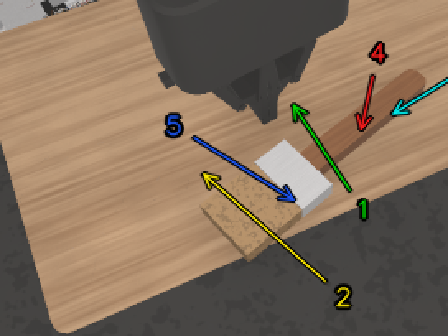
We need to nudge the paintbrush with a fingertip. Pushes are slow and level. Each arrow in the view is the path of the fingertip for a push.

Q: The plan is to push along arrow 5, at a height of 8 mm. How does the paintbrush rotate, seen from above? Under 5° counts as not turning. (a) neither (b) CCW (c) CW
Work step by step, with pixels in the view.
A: The push goes from [194, 137] to [293, 199].
In the view, it goes mostly right.
The center of mass is at [308, 166].
The push's line passes below the center of mass.
Pushing right, below the center of mass, turns it counterclockwise.
Answer: b
